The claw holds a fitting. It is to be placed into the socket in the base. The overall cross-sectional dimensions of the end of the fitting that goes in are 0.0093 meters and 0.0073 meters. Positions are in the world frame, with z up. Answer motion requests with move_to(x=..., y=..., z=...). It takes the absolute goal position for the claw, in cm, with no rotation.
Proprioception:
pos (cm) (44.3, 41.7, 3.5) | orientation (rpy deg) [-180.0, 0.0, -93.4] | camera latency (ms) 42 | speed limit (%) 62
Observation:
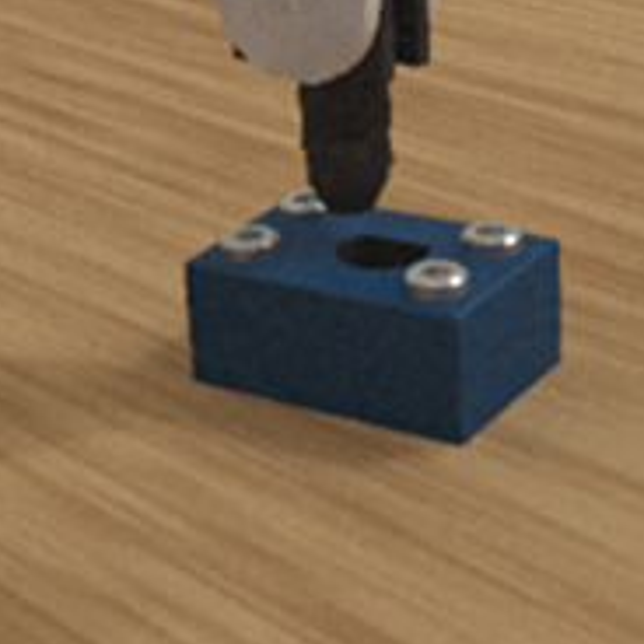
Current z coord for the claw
3.5 cm

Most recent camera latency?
42 ms
